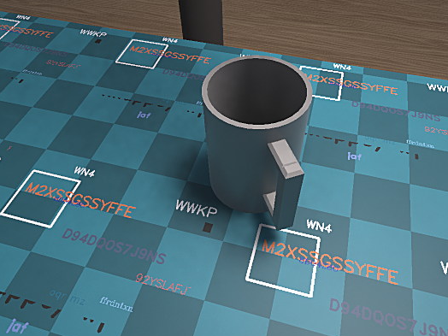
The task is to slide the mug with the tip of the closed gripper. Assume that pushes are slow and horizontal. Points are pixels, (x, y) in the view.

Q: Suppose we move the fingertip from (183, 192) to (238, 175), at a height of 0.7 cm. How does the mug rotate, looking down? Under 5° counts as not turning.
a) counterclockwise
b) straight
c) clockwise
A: c
